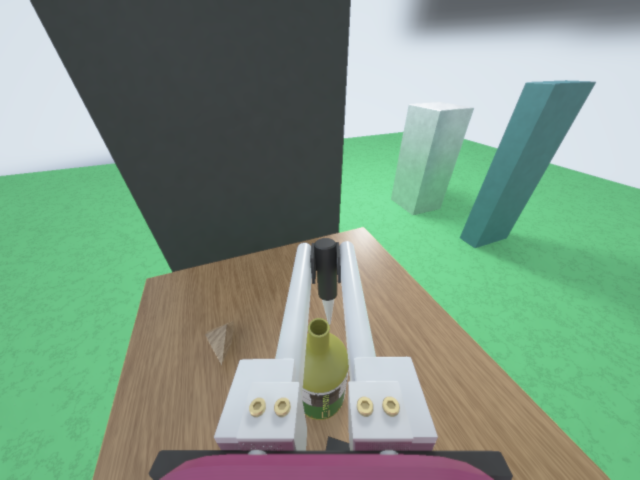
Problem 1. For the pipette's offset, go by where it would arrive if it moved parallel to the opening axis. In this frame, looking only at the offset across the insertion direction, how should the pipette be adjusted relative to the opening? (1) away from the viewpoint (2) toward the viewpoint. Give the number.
1

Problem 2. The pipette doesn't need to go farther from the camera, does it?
Yes, it does.

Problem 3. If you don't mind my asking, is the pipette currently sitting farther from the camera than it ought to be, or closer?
closer

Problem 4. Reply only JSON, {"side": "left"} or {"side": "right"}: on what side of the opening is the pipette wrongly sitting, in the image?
{"side": "right"}

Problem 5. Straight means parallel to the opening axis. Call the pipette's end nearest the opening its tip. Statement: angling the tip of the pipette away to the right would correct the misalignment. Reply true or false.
false

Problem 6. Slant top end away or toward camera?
toward

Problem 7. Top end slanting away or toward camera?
away

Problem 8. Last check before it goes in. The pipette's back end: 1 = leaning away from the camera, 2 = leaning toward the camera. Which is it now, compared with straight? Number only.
1
